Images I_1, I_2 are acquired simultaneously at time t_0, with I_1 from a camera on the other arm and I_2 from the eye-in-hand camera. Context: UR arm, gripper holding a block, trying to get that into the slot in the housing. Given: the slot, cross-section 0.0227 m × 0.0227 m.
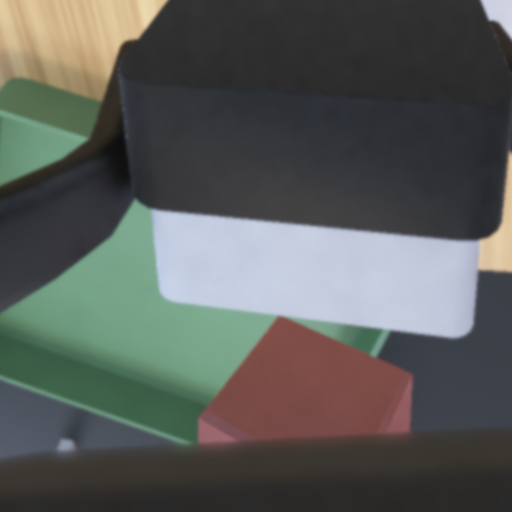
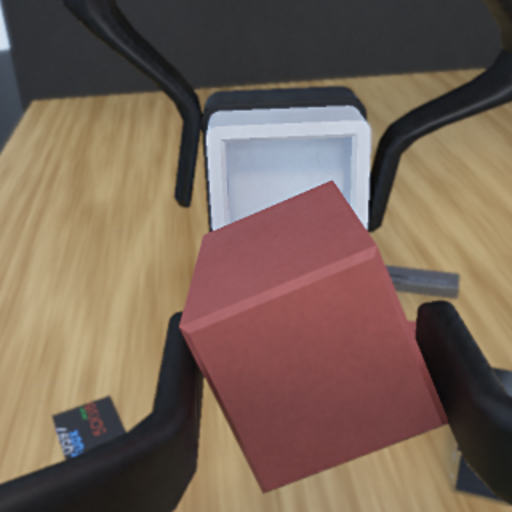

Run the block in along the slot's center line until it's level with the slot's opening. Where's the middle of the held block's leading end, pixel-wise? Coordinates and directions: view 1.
(307, 207)
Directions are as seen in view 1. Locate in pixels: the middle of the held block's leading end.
(309, 390)
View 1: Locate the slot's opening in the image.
(319, 206)
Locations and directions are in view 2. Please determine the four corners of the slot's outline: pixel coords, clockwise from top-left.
(224, 143), (352, 138), (350, 254), (231, 259)
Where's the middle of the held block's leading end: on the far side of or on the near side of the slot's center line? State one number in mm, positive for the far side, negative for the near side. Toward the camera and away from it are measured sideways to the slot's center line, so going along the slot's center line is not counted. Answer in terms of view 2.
-0.4
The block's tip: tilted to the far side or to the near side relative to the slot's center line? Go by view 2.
Far side
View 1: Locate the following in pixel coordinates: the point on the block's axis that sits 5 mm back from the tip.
(309, 424)
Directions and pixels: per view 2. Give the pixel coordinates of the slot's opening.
(289, 200)
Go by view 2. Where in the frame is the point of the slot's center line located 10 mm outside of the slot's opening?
(293, 221)
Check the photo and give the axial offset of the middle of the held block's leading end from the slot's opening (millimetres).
27.7
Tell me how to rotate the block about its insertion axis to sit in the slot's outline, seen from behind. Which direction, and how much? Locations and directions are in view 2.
Clockwise, 21 degrees
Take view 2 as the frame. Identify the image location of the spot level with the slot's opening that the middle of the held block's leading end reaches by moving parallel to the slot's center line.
(282, 200)
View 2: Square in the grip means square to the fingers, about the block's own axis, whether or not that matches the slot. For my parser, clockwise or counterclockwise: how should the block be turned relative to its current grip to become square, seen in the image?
clockwise
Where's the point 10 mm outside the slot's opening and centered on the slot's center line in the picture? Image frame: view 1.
(319, 277)
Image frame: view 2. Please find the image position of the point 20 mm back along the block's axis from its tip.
(305, 320)
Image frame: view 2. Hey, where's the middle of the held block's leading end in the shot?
(294, 267)
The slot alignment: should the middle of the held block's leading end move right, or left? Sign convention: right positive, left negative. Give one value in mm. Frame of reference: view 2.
+1.3
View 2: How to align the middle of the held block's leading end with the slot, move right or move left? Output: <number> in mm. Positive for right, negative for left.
+1.3
